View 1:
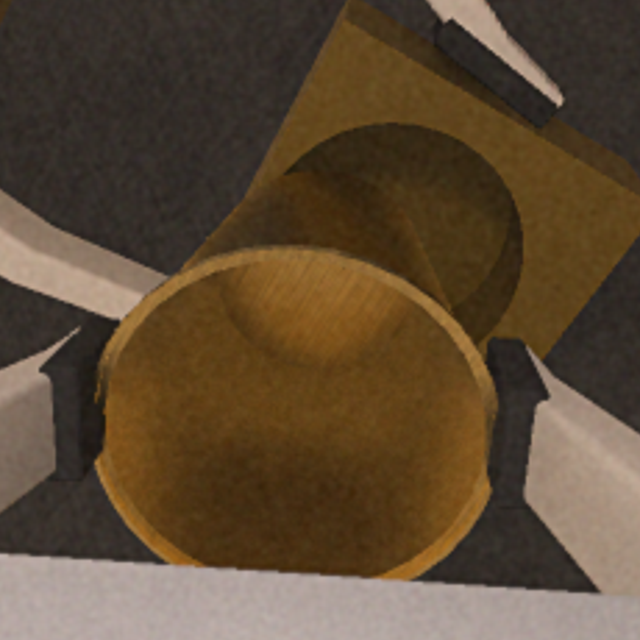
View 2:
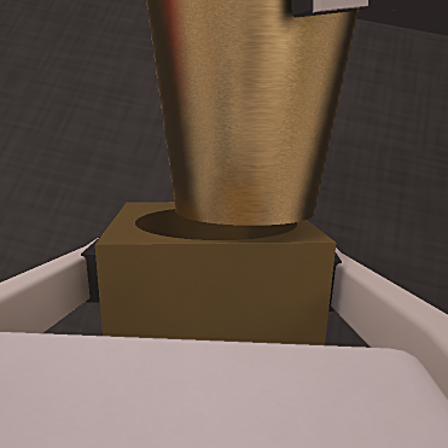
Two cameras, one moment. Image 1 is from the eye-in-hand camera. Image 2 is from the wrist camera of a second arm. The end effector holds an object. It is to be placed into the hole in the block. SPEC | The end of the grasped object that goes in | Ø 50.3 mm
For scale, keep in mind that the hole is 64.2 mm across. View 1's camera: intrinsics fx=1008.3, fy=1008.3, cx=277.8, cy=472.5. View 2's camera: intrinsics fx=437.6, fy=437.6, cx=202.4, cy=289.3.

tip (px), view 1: [318, 276]
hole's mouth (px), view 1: [387, 259]
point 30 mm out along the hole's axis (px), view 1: [387, 310]
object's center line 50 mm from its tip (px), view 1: [303, 372]
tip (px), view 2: [244, 210]
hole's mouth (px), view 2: [215, 220]
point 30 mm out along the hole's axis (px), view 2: [216, 141]
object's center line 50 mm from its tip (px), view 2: [249, 58]
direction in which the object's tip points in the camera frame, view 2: [0.00, 0.94, 0.35]
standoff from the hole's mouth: 6.4 mm
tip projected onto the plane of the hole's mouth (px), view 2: [243, 227]
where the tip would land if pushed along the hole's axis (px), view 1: [319, 266]

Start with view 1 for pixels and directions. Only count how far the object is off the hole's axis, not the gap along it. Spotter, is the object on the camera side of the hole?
No

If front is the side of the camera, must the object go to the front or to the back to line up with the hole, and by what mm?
To the front, 2.8 mm.

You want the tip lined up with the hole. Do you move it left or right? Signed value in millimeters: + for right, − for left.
16.2

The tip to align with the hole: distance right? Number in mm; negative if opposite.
16.2

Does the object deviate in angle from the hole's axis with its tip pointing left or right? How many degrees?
0°
